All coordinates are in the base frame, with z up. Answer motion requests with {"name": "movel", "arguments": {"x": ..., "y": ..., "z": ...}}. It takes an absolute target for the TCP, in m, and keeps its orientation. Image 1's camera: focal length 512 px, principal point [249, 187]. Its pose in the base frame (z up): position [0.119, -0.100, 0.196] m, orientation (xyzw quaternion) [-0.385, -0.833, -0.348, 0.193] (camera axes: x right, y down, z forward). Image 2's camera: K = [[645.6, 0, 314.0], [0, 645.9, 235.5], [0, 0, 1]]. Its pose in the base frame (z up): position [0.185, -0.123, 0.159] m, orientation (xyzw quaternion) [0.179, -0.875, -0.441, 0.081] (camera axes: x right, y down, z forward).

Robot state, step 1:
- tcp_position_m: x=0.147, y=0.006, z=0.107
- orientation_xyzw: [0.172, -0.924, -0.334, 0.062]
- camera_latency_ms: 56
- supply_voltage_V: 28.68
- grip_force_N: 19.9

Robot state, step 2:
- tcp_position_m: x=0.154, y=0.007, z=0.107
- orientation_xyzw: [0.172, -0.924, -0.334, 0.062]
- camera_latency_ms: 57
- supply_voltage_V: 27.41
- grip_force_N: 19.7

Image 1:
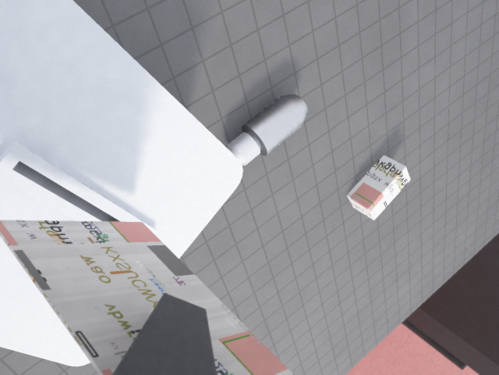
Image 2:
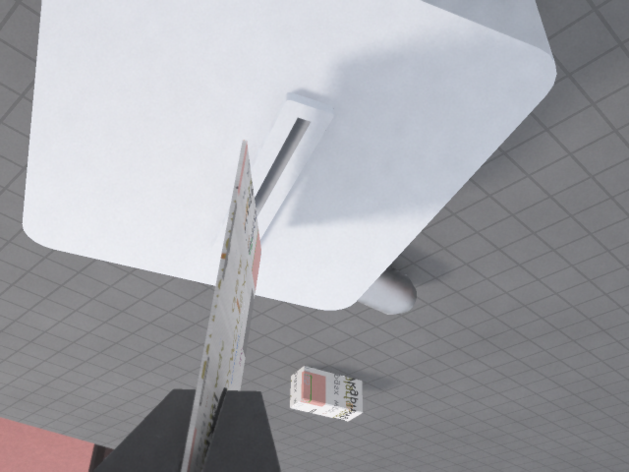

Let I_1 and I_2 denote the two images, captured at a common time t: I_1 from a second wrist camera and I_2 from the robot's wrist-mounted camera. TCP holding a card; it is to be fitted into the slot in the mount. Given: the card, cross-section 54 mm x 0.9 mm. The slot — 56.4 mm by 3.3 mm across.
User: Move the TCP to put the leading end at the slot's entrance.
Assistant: {"name": "movel", "arguments": {"x": 0.150, "y": 0.013, "z": 0.098}}
